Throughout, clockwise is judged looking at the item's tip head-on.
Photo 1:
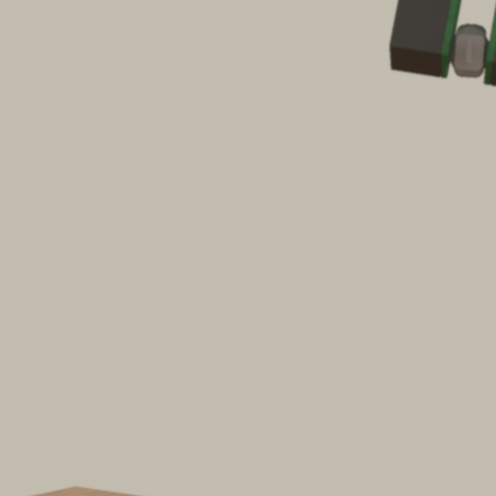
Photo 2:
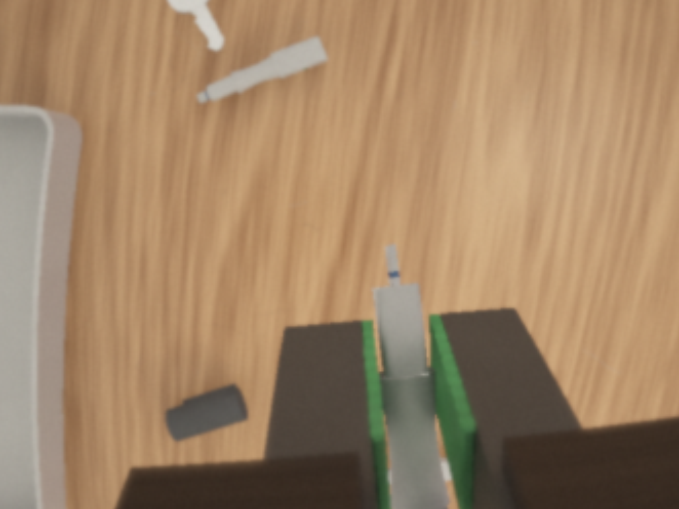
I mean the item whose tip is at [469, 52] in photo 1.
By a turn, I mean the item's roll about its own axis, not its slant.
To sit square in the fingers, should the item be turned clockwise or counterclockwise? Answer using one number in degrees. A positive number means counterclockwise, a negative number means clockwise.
-5
